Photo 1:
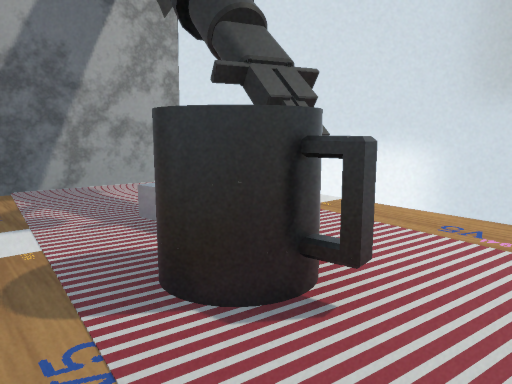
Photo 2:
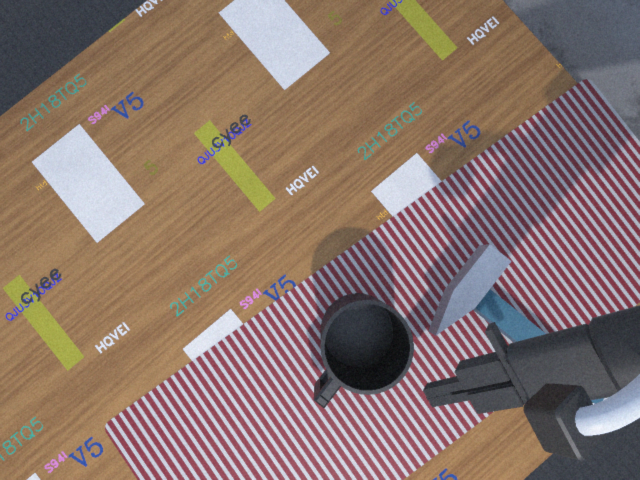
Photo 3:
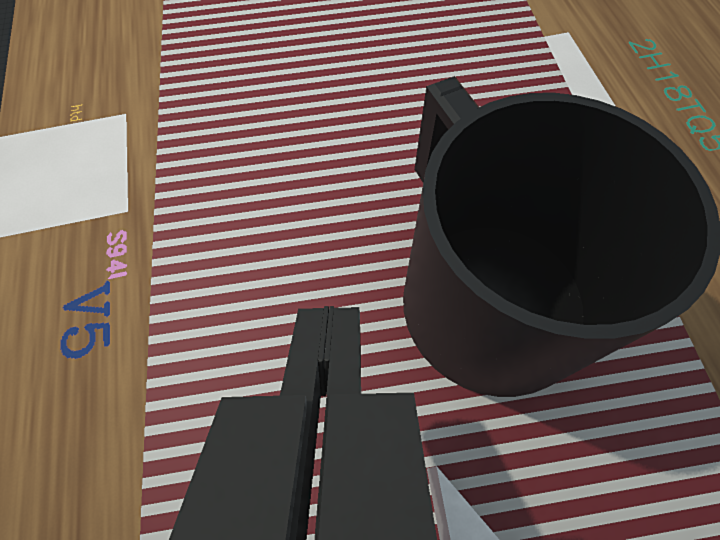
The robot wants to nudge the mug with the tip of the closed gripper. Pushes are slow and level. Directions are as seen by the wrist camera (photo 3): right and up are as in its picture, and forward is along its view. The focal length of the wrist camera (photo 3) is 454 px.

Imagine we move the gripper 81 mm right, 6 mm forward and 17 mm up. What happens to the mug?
It slides, and turns counterclockwise by about 45° (seen from above).
